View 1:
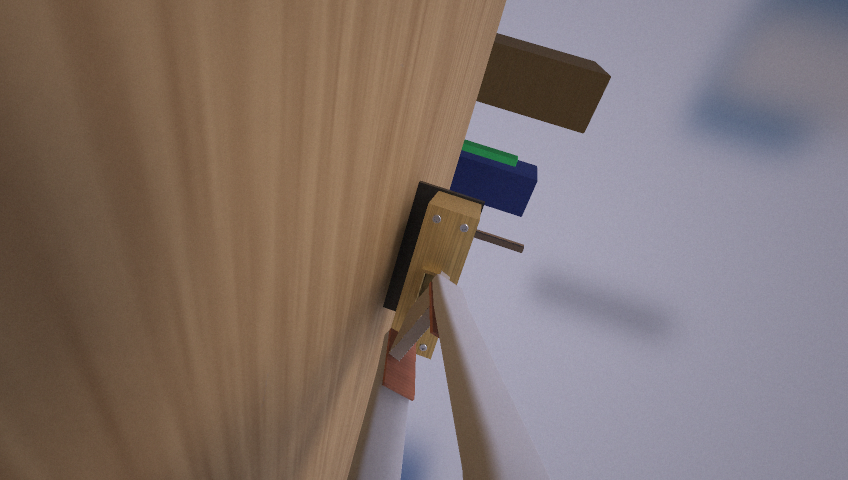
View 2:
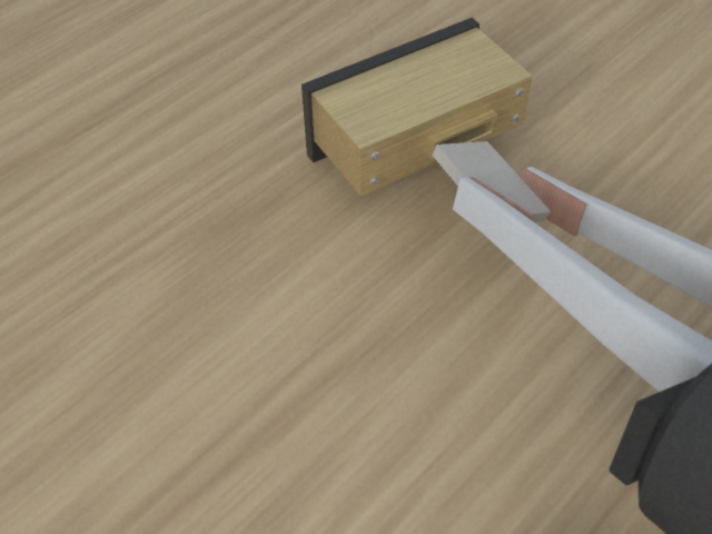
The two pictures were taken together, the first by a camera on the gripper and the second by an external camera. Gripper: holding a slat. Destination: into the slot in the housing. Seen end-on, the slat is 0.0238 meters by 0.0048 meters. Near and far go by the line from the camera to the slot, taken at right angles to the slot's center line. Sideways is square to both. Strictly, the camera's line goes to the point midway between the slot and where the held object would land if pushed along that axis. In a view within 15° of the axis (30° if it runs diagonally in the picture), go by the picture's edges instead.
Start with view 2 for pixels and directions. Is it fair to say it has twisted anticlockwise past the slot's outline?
No

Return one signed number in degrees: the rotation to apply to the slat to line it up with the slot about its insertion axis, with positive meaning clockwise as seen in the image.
-21

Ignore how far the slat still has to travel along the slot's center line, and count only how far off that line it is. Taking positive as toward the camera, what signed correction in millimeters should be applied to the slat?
-5 mm

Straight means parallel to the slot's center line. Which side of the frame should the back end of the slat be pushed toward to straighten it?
Right

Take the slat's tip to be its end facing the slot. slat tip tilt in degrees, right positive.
3
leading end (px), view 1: (429, 293)
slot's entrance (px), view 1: (423, 299)
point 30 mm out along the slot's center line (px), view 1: (410, 331)
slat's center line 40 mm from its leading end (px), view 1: (413, 334)
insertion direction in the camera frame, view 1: [0.17, -0.28, 0.95]
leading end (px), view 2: (459, 147)
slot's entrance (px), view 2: (465, 138)
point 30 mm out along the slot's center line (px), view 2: (515, 187)
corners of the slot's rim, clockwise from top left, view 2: (438, 144), (493, 120), (491, 131), (437, 155)
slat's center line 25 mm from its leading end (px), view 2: (497, 191)
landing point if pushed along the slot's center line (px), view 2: (452, 140)
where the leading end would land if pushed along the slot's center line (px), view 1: (431, 288)
